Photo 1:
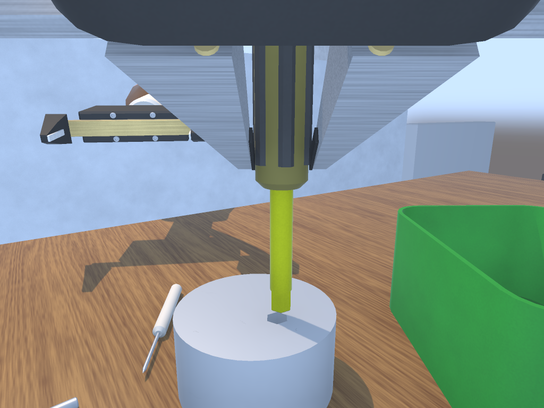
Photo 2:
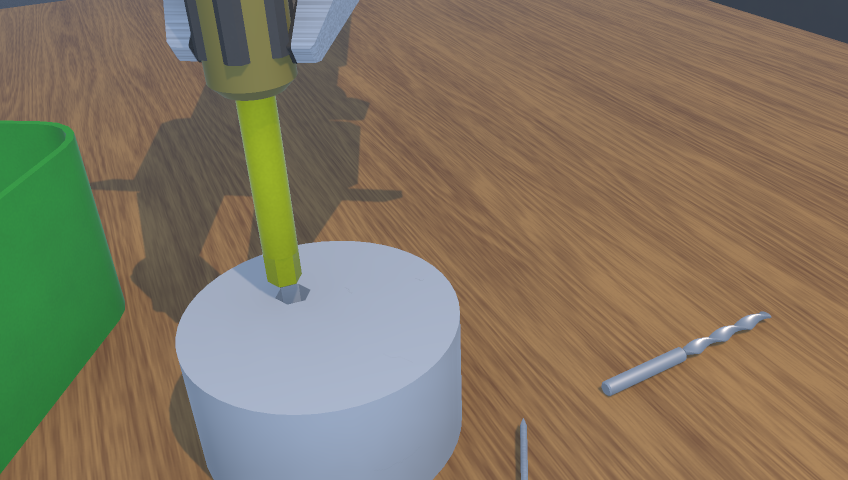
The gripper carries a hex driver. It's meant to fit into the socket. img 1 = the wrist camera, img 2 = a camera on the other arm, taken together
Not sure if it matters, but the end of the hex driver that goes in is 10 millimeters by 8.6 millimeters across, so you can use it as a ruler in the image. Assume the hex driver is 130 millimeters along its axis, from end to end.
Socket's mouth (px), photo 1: (277, 317)
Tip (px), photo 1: (280, 308)
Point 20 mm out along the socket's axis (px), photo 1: (277, 278)
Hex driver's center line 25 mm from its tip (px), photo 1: (281, 257)
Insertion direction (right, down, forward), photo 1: [0.00, 0.97, 0.25]
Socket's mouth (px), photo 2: (293, 293)
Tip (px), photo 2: (285, 279)
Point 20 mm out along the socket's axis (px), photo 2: (283, 234)
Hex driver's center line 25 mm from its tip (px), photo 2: (272, 202)
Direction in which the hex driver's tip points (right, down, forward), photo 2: [0.04, 0.85, 0.52]
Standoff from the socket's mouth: 5.0 mm
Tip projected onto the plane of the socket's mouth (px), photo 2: (287, 293)
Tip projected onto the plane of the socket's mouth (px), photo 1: (280, 317)

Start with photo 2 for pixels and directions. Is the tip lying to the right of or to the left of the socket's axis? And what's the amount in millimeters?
Left, 1.5 mm

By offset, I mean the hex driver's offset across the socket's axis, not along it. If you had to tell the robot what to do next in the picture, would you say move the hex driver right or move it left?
I'd say move it right.

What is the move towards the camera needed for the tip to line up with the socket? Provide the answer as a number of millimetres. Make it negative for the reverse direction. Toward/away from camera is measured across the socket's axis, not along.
0.7
